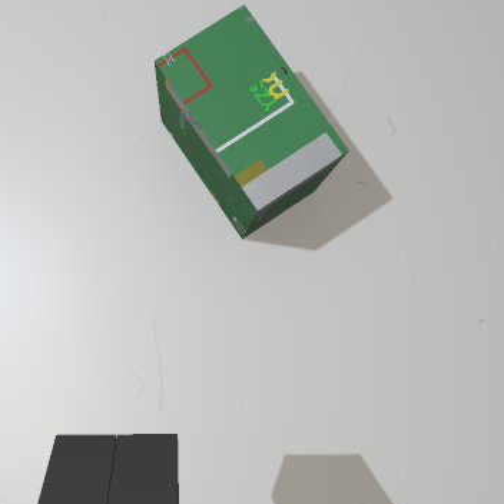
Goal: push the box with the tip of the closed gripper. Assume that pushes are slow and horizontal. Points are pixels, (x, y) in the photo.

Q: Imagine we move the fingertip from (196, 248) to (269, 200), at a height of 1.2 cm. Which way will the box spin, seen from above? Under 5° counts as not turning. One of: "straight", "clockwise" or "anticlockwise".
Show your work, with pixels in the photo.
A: In the photo, it goes mostly right.
The center of mass is at (243, 133). Projected to the push's height, it's at (239, 147).
The push's line passes below the center of mass.
Pushing right, below the center of mass, turns it counterclockwise.
Answer: anticlockwise
